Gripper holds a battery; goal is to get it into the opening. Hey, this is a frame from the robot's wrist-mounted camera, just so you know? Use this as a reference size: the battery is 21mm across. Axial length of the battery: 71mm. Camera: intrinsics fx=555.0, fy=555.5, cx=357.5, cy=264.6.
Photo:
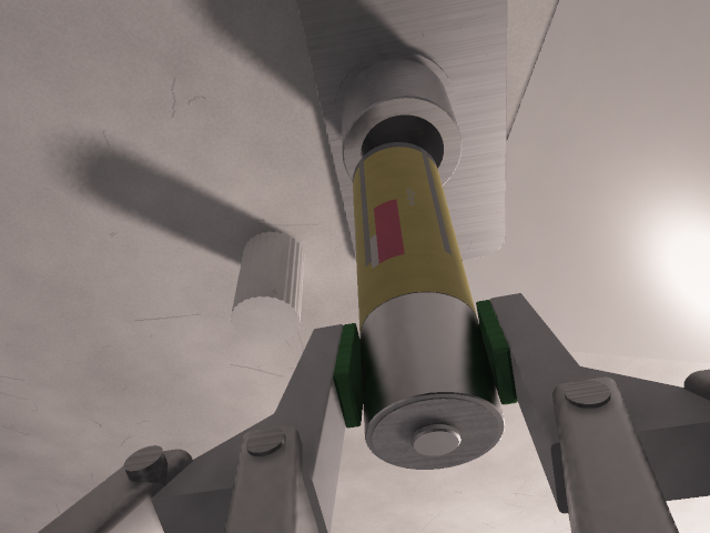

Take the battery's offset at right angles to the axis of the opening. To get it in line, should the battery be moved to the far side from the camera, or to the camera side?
To the camera side, 0.6 mm.
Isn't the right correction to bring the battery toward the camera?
Yes
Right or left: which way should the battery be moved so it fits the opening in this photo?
right
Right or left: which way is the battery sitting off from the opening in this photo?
left
